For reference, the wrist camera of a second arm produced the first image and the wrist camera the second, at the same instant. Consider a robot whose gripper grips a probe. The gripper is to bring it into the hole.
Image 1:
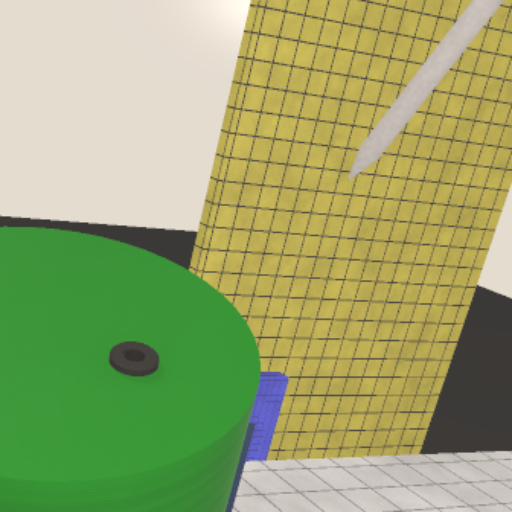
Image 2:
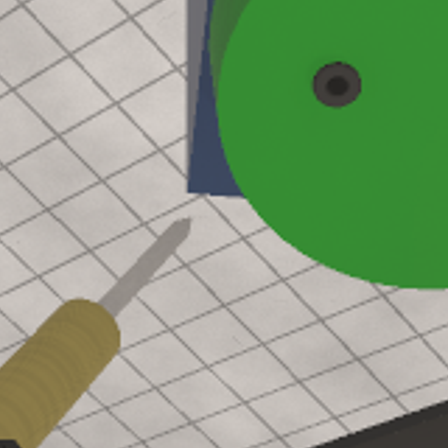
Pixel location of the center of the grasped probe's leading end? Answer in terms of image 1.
[349, 178]

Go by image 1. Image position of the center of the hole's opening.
[134, 353]

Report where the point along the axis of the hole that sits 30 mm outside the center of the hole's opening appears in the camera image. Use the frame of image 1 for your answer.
[163, 180]

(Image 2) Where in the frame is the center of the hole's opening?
[337, 86]

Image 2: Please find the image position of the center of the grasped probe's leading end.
[190, 218]

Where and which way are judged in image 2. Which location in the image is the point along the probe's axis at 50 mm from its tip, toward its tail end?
[56, 364]

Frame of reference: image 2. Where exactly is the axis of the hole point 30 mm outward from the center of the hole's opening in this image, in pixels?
[364, 155]

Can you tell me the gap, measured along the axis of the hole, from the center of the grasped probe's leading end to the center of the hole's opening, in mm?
30.4 mm

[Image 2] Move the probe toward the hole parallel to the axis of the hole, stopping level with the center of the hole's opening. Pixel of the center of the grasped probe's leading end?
[185, 144]

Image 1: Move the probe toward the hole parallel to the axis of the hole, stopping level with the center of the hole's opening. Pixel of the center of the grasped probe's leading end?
[299, 350]

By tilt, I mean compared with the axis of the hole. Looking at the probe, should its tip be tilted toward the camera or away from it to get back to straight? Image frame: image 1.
toward

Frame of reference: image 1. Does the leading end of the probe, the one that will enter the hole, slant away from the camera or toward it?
away

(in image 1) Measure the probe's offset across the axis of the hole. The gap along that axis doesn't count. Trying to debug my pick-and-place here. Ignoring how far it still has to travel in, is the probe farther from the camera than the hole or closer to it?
Farther

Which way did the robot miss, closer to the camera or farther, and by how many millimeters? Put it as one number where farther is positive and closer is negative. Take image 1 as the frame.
+11.4 mm

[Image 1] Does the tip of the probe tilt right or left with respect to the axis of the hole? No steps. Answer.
left

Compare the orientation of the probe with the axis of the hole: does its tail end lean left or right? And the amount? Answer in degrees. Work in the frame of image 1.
right, 21°
